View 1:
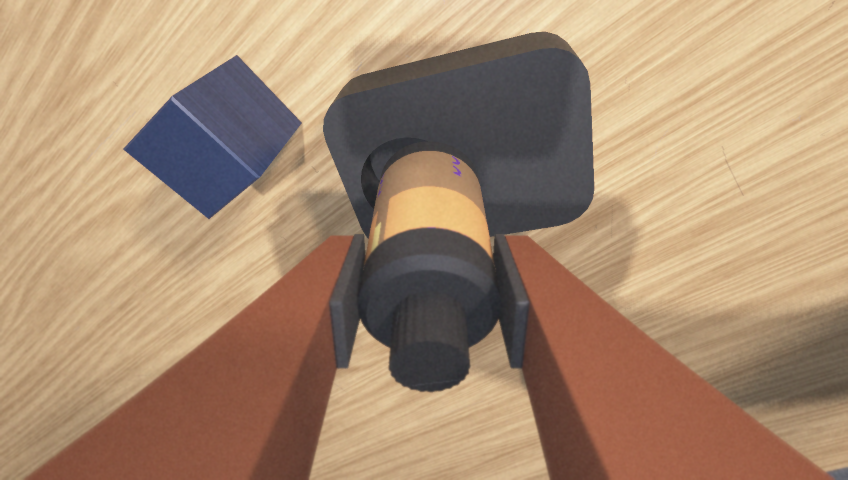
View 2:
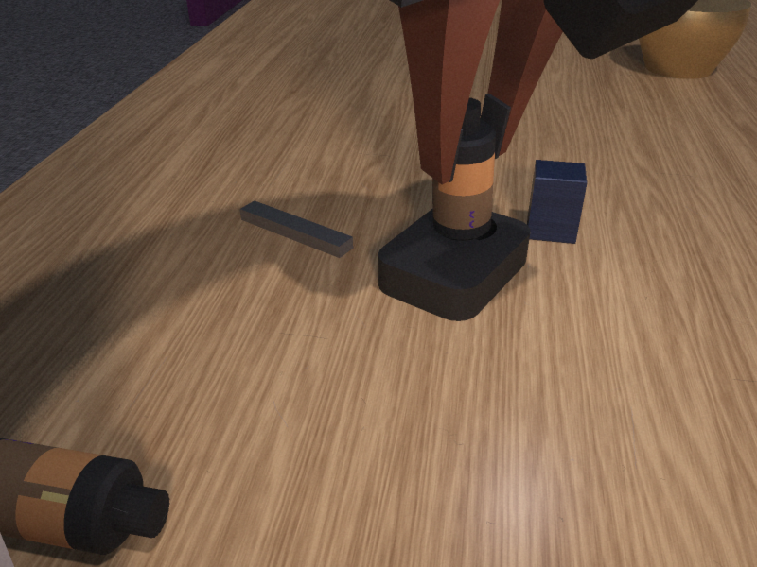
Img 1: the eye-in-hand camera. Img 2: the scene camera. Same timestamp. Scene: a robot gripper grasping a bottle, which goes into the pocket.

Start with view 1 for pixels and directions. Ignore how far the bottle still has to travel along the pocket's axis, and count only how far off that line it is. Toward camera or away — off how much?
2 mm toward the camera.
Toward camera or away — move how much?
2 mm away from the camera.
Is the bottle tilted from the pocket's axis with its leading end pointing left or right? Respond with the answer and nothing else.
left
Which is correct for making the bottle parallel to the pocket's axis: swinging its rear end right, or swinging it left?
left
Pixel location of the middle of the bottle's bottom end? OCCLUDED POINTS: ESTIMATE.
[429, 184]
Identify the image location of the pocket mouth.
[410, 184]
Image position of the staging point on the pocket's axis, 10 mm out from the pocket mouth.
[407, 202]
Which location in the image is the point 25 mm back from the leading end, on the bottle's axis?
[429, 234]
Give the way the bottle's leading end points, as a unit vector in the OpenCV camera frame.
[0.00, -0.60, 0.80]
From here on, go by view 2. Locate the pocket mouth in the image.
[467, 225]
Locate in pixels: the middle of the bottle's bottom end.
[461, 226]
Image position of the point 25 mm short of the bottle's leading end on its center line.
[462, 183]
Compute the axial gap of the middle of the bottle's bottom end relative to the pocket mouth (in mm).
2
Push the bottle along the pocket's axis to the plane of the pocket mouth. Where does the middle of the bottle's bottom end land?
[461, 230]
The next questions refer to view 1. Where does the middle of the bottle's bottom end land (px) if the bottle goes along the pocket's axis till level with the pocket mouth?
[429, 180]
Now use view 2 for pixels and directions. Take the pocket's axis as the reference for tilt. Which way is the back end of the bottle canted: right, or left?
It's canted left.
